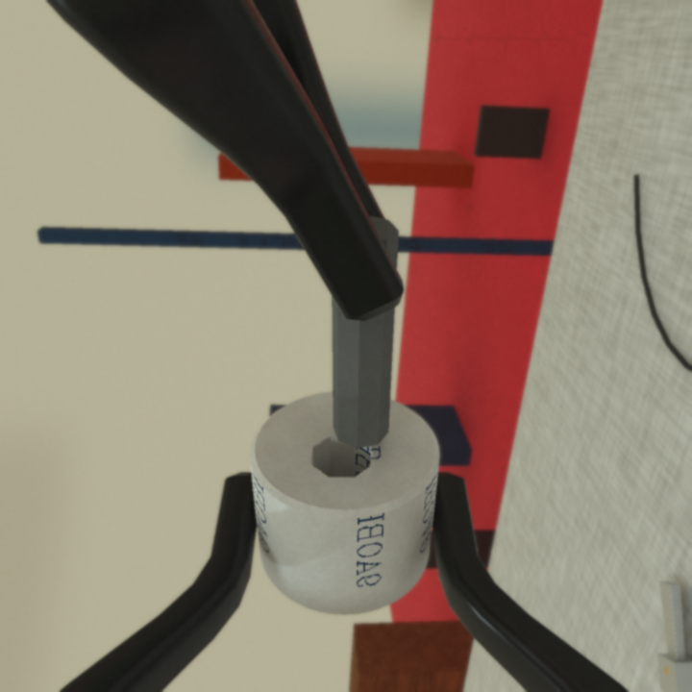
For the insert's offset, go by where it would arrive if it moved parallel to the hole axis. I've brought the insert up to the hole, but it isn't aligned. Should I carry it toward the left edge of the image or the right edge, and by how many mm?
The left edge, 3.1 mm
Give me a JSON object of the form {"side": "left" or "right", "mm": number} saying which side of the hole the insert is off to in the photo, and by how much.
{"side": "right", "mm": 3.1}
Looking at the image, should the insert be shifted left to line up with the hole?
Yes
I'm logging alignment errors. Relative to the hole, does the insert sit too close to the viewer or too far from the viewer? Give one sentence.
It sits too far from the viewer.
